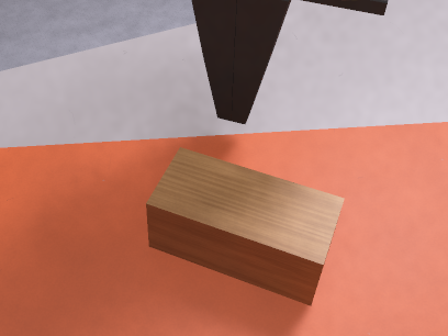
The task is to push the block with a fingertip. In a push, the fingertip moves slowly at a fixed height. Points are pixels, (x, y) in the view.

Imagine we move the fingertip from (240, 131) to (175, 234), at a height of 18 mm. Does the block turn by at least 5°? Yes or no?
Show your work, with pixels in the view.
In the view, it goes mostly down.
The center of mass is at (242, 223). Projected to the push's height, it's at (243, 217).
The push's line passes left of the center of mass.
Pushing down, left of the center of mass, turns it counterclockwise.
Answer: Yes
